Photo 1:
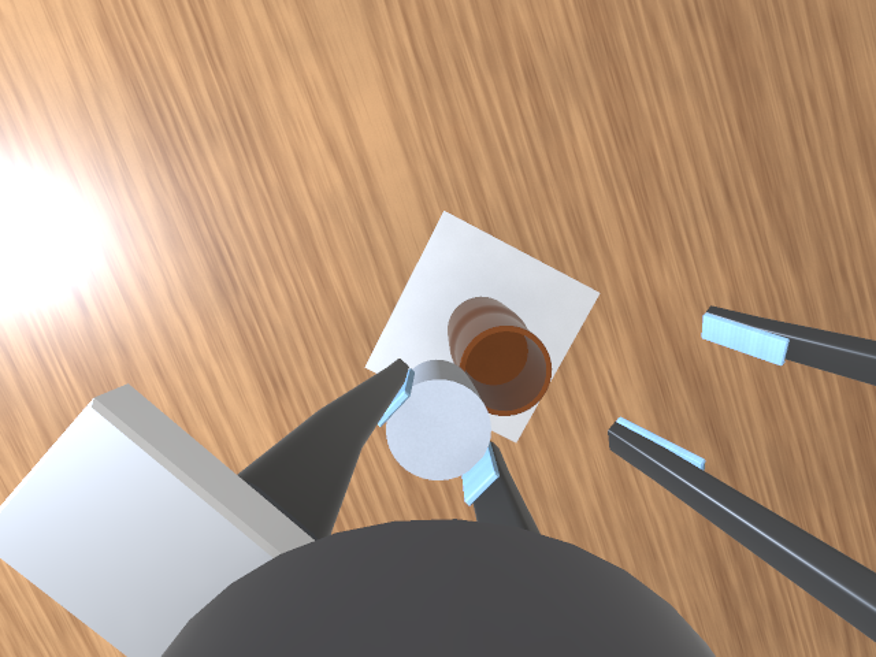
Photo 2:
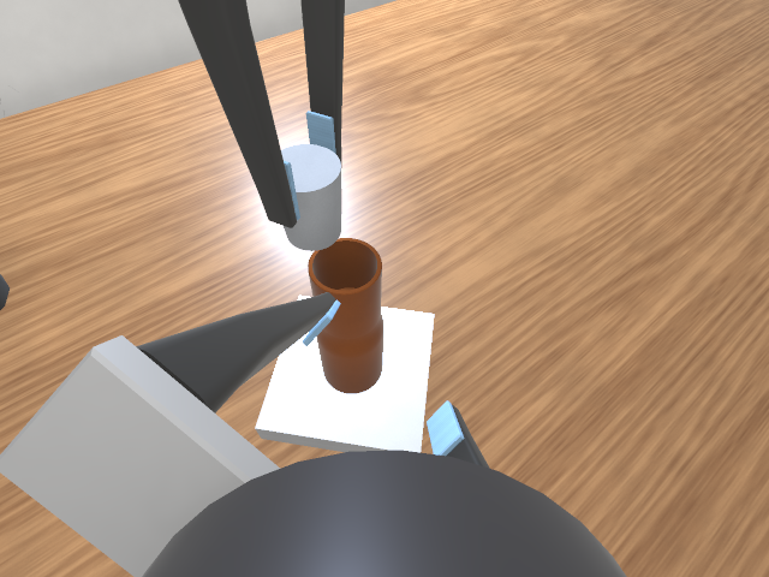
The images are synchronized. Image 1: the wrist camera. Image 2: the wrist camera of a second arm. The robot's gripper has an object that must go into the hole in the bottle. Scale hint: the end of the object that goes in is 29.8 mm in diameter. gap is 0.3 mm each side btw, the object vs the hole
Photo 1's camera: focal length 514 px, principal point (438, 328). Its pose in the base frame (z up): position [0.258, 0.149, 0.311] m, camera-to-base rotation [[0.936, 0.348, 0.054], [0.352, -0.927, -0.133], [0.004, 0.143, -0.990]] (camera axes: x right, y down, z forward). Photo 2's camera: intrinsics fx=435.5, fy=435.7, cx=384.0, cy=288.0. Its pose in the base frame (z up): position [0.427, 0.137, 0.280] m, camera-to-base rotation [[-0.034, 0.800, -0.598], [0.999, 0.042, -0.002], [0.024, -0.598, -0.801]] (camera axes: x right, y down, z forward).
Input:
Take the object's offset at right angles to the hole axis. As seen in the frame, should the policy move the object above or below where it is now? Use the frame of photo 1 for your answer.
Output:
Above
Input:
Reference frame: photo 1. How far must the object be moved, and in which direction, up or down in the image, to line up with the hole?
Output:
8.9 mm up
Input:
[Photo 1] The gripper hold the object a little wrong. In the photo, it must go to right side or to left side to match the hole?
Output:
Right side
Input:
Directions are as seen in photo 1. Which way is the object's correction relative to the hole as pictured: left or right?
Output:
Right
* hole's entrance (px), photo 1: (505, 371)
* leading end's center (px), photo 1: (437, 395)
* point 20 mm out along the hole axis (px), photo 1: (513, 385)
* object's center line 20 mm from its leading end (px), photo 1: (437, 411)
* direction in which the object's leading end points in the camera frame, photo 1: [-0.02, -0.15, 0.99]
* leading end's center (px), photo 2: (313, 230)
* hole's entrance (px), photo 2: (345, 264)
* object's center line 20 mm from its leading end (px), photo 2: (309, 199)
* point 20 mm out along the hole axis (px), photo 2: (342, 234)
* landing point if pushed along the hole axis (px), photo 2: (313, 230)
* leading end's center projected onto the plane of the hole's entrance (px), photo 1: (437, 394)
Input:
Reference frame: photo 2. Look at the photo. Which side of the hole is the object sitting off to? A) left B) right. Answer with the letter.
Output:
A
